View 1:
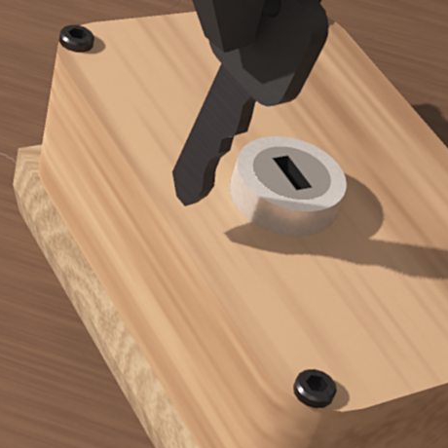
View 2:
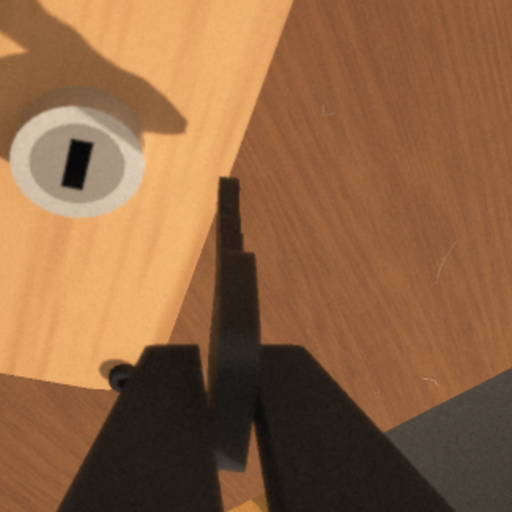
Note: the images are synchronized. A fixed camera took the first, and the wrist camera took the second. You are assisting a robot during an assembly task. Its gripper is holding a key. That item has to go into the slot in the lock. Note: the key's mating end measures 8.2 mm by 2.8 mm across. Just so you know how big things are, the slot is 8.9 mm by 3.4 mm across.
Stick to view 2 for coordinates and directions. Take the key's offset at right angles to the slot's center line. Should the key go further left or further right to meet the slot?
left
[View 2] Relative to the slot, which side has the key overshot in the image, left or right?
Right
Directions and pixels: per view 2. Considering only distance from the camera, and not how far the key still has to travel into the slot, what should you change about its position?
Move it closer to the camera
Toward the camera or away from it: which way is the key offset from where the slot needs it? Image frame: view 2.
Away
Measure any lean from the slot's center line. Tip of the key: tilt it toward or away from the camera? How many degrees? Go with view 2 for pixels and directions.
Toward, 6°
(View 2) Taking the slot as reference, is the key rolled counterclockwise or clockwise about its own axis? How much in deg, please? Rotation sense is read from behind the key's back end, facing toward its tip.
counterclockwise, 11°
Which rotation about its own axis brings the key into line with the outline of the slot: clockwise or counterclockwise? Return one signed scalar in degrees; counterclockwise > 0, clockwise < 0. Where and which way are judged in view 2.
-11
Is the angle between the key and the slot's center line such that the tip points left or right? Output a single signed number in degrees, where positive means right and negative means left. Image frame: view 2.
5
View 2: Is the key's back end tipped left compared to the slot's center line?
yes
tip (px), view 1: (186, 199)
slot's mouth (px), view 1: (292, 172)
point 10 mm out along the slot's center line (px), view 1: (306, 128)
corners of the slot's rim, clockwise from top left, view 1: (271, 158), (287, 155), (312, 187), (296, 190)
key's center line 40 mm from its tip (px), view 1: (276, 9)
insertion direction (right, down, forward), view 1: [-0.25, 0.70, 0.67]
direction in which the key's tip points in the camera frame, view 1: [-0.38, 0.66, 0.65]
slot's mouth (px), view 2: (77, 164)
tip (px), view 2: (227, 184)
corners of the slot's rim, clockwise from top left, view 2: (70, 137), (94, 142), (82, 190), (60, 186)
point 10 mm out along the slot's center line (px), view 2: (71, 206)
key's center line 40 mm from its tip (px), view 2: (231, 384)
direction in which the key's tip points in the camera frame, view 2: [0.14, -0.44, 0.89]
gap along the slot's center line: 0.4 mm
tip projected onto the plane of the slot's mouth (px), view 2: (227, 182)
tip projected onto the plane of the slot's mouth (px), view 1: (186, 201)
